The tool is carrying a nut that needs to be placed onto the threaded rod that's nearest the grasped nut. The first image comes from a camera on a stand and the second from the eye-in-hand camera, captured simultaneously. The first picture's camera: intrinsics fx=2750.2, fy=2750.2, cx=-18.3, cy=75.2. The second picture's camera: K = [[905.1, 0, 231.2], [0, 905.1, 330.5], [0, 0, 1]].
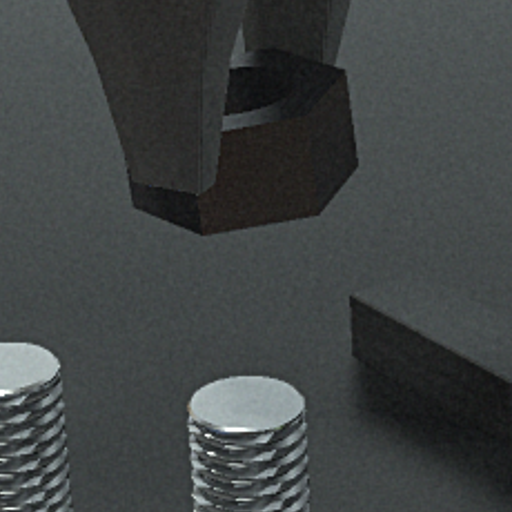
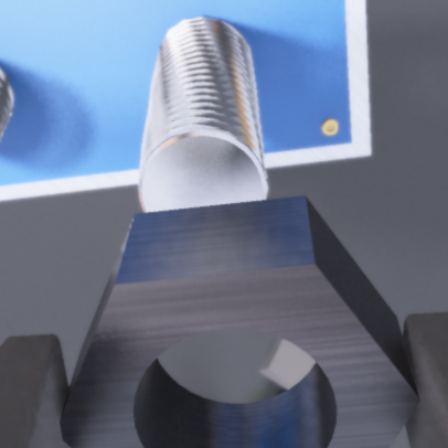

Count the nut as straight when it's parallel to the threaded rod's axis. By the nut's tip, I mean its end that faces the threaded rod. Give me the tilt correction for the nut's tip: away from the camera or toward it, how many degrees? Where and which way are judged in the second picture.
Toward the camera, 4°
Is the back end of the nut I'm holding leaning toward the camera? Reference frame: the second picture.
Yes.
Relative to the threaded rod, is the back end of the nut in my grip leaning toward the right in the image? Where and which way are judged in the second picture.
No
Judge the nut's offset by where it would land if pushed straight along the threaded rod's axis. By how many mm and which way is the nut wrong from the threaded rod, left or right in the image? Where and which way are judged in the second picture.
5 mm right
